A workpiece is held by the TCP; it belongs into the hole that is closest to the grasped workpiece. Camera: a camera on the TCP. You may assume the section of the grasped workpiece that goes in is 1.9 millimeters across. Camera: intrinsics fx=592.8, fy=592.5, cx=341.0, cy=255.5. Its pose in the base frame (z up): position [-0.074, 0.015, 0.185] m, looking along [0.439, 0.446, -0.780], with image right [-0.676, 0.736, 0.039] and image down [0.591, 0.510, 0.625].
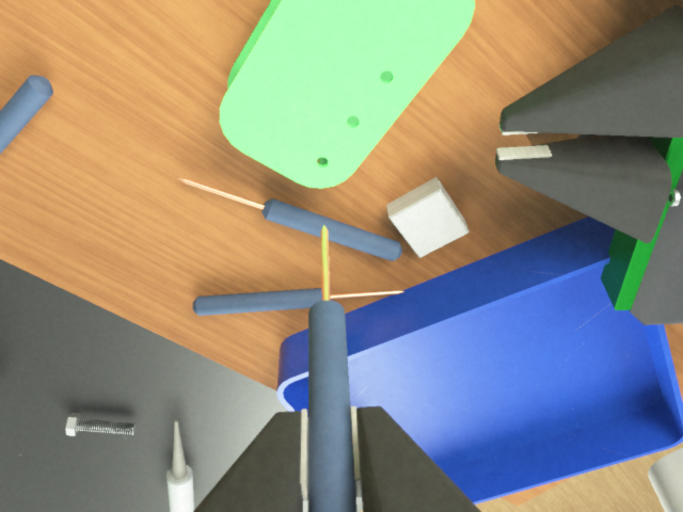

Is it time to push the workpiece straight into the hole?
Yes. It's lined up and straight, so slide it straight in.

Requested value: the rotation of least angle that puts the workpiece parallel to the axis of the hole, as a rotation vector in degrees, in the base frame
[0, 0, 0]

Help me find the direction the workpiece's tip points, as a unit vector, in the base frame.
[0.00, 0.00, -1.00]

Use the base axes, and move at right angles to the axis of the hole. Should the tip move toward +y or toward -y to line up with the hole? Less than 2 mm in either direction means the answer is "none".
none

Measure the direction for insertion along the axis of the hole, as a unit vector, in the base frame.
[0.00, 0.00, -1.00]
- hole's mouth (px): [322, 162]
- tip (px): [324, 225]
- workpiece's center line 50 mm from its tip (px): [328, 372]
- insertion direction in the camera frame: [-0.04, -0.62, 0.78]
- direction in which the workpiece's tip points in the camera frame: [-0.04, -0.63, 0.78]
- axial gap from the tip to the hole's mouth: 33 mm
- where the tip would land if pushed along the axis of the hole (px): [322, 162]
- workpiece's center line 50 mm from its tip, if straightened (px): [328, 370]
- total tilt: 0°
